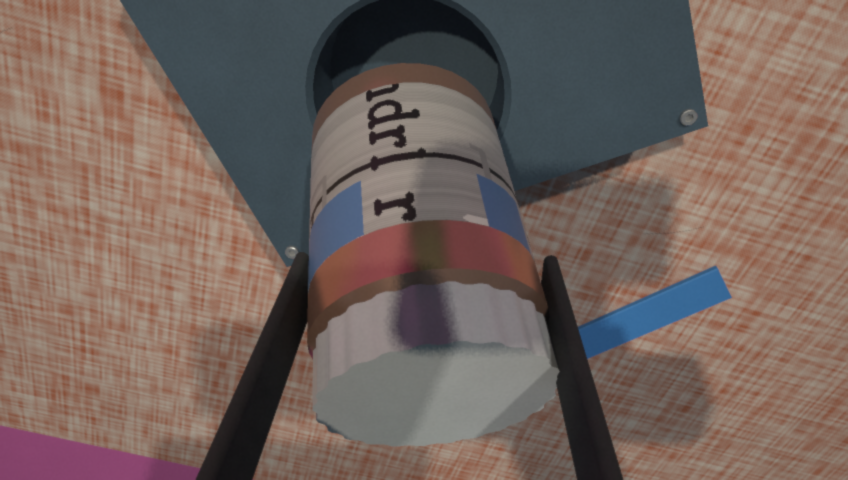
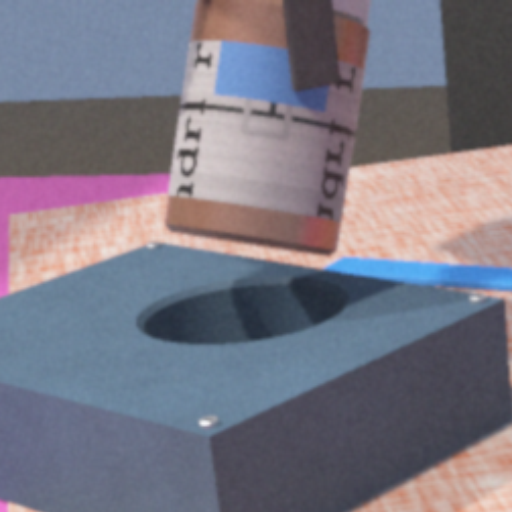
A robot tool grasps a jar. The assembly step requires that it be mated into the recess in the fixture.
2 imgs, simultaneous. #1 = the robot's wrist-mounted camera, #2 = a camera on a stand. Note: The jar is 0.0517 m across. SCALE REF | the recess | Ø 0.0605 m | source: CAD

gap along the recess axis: 18.9 mm
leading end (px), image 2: (250, 244)
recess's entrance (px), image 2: (242, 308)
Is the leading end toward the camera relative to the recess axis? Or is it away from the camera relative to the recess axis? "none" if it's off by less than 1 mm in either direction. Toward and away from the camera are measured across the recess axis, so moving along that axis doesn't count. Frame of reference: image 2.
away
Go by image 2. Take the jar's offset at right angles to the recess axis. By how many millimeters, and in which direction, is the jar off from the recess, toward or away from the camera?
1.7 mm away from the camera
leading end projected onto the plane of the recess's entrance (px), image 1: (408, 116)
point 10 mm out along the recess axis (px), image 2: (238, 276)
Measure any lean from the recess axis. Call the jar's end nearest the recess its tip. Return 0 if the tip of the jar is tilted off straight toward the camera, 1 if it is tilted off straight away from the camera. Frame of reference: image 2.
0
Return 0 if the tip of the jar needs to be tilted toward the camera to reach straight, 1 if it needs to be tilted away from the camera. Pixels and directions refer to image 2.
1
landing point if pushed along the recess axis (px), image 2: (257, 305)
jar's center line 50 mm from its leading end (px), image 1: (422, 279)
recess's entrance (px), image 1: (407, 101)
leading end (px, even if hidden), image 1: (403, 137)
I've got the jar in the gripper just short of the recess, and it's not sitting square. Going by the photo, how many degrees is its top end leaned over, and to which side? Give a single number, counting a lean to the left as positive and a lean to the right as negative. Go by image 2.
-15°
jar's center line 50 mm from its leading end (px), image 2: (275, 73)
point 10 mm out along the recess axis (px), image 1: (405, 111)
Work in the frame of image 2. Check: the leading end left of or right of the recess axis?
right
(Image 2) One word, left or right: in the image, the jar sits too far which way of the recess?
right
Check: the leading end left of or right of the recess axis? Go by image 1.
right
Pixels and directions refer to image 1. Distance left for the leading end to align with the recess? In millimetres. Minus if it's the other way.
1.0
